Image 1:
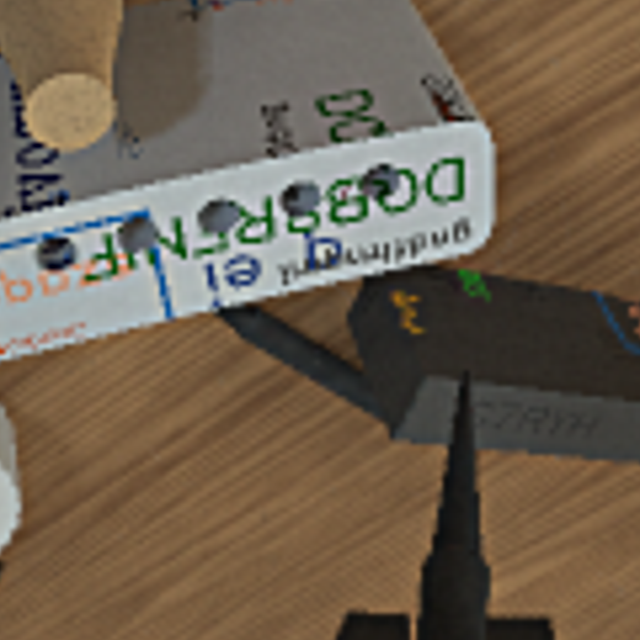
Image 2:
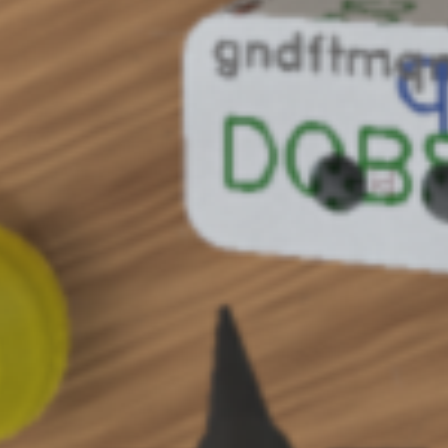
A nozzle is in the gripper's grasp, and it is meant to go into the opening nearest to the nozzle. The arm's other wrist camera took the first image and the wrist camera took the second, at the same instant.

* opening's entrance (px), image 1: (380, 182)
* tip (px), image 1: (466, 373)
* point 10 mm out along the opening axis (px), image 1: (397, 220)
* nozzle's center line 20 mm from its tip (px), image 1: (460, 488)
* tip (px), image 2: (224, 311)
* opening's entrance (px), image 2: (338, 183)
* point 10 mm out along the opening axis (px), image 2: (316, 207)
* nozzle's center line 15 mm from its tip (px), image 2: (232, 376)
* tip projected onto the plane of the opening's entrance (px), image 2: (338, 184)
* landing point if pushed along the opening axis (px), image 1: (380, 181)
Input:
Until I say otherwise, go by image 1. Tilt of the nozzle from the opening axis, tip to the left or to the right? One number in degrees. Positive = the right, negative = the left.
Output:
18.5
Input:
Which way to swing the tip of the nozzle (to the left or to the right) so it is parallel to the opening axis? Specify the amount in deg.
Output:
18.5° left
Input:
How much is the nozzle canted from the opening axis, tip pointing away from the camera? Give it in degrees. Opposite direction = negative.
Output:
6.6
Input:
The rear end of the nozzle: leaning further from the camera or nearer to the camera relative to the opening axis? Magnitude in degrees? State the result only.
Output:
6.6° nearer
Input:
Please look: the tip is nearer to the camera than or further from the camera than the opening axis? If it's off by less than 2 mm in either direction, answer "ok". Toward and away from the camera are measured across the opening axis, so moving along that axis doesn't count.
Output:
ok
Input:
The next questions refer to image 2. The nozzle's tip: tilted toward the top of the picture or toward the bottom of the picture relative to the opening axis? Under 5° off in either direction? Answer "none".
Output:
none
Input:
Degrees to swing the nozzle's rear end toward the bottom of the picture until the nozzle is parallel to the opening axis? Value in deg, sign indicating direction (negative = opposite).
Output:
-0.9
